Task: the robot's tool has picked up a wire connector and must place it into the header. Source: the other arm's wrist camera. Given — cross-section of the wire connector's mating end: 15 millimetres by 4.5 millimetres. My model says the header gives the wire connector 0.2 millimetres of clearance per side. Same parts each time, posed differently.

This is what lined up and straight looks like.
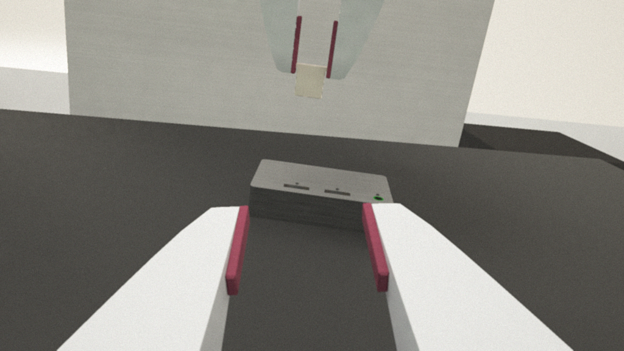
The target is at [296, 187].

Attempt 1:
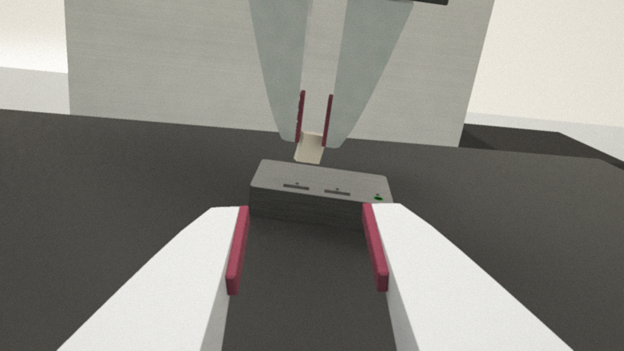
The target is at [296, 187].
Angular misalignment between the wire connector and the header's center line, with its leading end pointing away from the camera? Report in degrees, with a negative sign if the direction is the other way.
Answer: -3

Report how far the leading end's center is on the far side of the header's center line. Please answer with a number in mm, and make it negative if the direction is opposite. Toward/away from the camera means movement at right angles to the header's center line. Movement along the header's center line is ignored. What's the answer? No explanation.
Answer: -2.0
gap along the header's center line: 17.2 mm

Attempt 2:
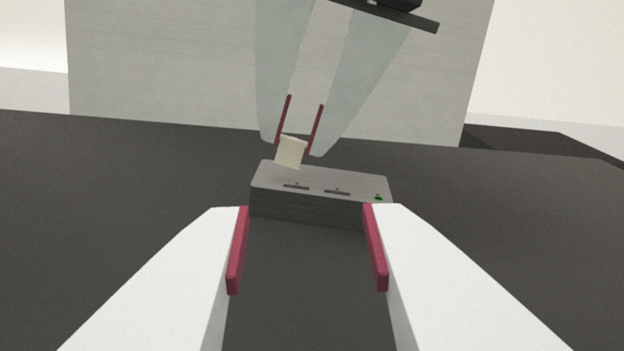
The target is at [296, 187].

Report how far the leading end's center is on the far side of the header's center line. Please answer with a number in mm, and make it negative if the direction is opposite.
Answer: 5.0
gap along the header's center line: 10.8 mm

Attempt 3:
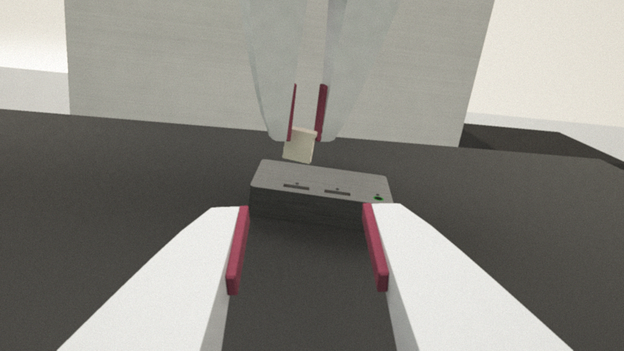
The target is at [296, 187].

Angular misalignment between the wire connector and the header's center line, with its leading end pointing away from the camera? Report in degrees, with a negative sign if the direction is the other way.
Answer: 4

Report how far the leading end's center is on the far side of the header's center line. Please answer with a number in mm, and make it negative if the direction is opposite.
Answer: -20.5
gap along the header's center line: 23.9 mm

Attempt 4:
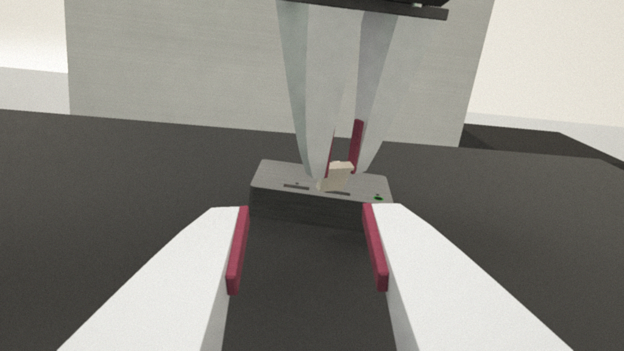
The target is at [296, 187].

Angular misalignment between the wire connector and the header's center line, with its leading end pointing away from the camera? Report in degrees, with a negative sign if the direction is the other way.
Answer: 18

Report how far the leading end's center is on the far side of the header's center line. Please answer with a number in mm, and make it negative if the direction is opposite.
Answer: -17.6
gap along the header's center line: 9.1 mm
